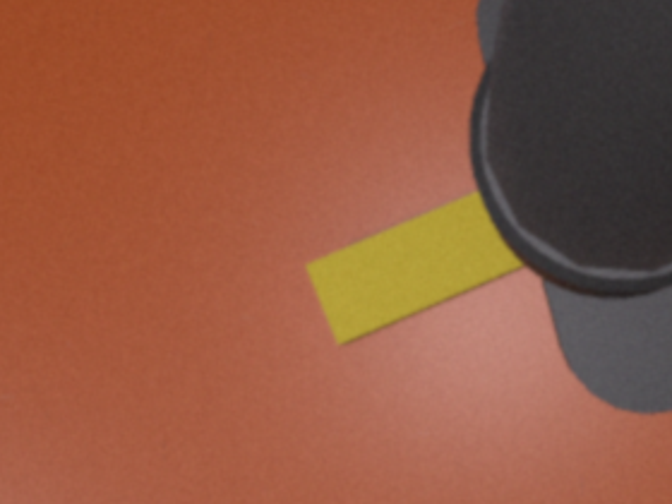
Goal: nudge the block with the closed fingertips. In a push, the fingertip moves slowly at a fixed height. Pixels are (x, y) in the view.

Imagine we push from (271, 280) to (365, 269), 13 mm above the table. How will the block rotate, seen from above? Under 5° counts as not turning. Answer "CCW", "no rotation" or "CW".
no rotation
